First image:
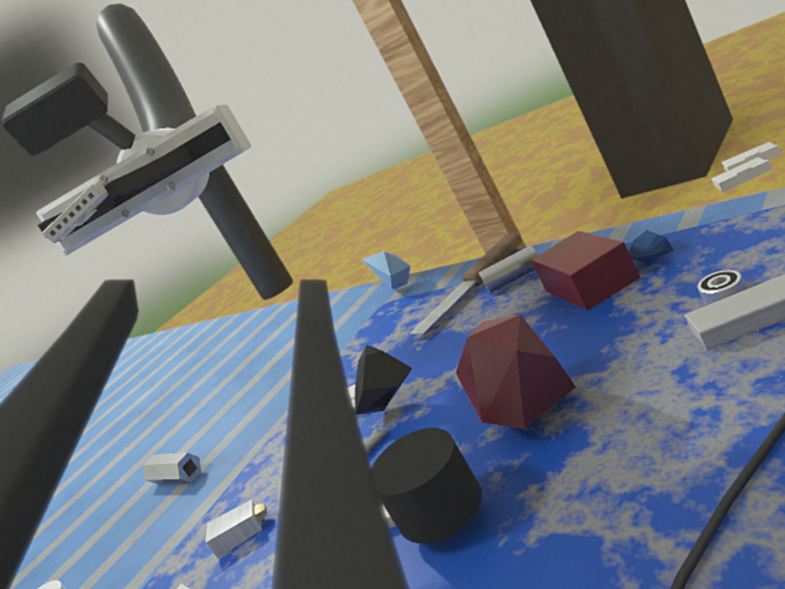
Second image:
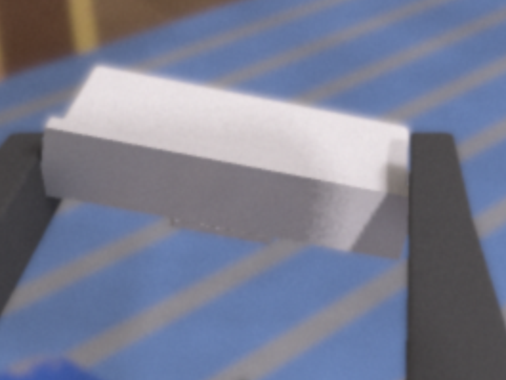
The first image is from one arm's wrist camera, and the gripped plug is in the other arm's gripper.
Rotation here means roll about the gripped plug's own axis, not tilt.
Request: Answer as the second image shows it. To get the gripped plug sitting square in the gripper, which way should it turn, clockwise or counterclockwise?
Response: Counterclockwise

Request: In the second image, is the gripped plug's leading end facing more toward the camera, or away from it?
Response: Away

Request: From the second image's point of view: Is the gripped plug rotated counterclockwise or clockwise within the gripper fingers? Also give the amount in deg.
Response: Clockwise, 13°
